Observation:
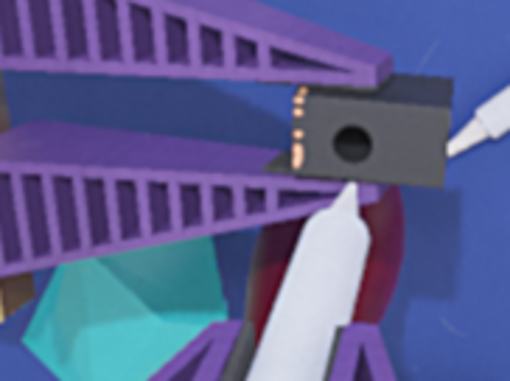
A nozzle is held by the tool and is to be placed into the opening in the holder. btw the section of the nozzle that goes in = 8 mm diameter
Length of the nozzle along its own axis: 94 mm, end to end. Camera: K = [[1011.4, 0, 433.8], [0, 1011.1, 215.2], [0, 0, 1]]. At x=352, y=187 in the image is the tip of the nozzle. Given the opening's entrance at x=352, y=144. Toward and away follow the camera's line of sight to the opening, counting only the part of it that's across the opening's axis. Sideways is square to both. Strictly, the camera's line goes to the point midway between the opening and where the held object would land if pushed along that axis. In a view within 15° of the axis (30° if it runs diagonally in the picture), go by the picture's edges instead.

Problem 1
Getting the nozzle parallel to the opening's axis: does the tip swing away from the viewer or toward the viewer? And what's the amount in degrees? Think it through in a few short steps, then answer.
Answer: If it were straight, the nozzle would be seen about 22° from end-on
It's seen about 24° from end-on
Its rear end leans 24 - 22 = 2° away from the viewer, so its tip points toward the viewer
Answer: 2 degrees away
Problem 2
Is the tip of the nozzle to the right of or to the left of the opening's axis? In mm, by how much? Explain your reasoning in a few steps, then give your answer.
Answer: Tip at x=352, y=187, opening at x=352, y=144
Gap along the axis ≈ 26.9 mm
Pushed straight in, it lands at x=366, y=145
Its miss has a component of 13.6 px to the right
Scale that way ≈ 4.38 px/mm
Offset = 13.6 / 4.38 = 3.1 mm
Answer: 3.1 mm right
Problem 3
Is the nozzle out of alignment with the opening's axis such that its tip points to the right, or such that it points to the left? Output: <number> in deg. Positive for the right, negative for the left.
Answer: -1
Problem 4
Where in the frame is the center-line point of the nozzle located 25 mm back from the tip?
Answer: x=335, y=240
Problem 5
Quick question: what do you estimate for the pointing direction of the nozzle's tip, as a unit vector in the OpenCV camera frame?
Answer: [0.05, -0.41, 0.91]
